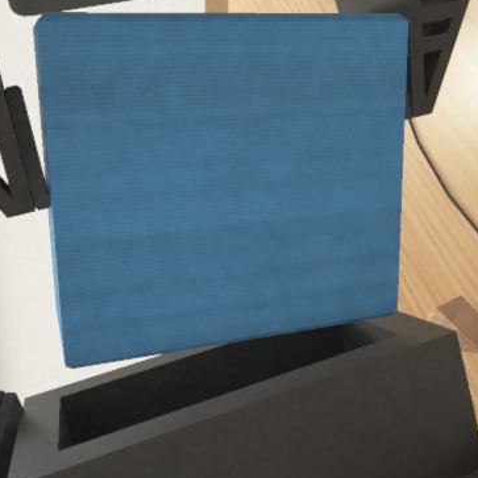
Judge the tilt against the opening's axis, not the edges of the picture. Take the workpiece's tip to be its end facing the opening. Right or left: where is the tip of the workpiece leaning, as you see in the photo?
left
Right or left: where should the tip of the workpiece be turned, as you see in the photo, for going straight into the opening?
right
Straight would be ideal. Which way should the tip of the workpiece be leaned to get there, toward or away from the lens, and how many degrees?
Toward the lens, 10°
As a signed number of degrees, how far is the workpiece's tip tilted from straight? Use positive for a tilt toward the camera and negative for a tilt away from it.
-10°
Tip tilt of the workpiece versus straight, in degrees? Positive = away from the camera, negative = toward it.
+10°
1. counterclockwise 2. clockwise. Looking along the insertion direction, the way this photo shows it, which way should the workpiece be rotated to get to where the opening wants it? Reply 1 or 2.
2
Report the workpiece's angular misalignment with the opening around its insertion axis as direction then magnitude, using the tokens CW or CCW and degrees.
CCW 2
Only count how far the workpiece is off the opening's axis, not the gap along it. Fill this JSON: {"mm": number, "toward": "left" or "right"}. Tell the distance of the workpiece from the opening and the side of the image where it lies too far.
{"mm": 2, "toward": "right"}
